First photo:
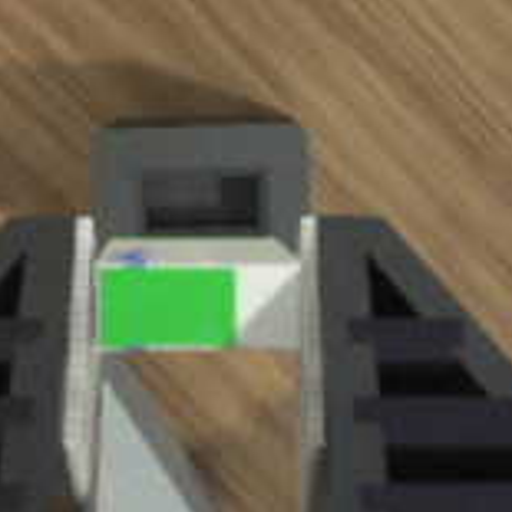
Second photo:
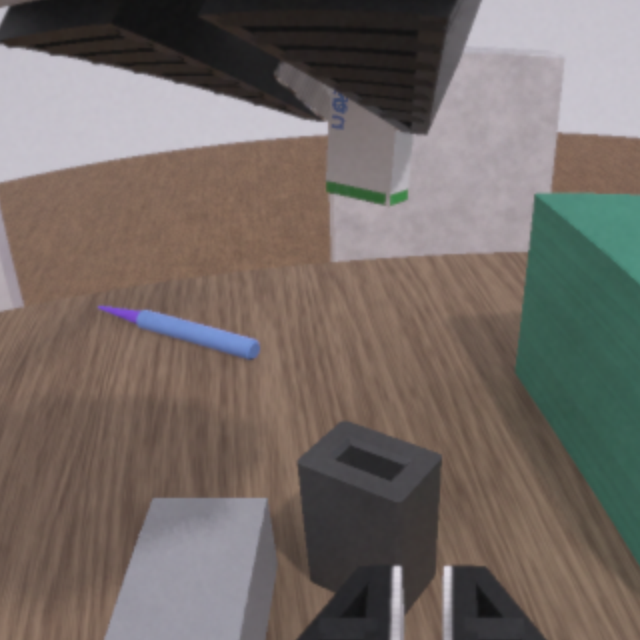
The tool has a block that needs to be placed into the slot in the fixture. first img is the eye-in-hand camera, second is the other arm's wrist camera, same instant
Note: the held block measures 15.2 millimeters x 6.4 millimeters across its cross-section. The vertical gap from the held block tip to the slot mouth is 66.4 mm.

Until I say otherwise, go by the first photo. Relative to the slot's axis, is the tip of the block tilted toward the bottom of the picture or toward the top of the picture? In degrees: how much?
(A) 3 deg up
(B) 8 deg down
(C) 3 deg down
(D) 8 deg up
C

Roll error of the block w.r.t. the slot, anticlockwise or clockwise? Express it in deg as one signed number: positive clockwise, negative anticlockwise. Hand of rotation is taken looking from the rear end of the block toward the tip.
2

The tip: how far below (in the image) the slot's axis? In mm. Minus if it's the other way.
0

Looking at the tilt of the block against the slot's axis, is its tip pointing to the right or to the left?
Left

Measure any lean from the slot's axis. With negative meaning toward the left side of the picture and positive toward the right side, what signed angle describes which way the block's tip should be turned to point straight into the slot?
+2°
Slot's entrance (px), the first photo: (201, 202)
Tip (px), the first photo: (192, 271)
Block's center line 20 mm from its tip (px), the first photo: (196, 292)
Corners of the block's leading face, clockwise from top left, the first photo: (111, 238), (273, 237), (273, 304), (111, 305)
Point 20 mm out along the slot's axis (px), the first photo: (199, 218)
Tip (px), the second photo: (366, 196)
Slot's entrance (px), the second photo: (369, 458)
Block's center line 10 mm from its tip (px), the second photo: (369, 148)
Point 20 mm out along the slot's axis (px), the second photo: (368, 389)
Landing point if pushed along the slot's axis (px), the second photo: (369, 458)
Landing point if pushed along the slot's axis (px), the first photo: (201, 203)

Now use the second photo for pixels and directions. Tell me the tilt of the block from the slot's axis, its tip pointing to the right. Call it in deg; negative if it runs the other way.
-4
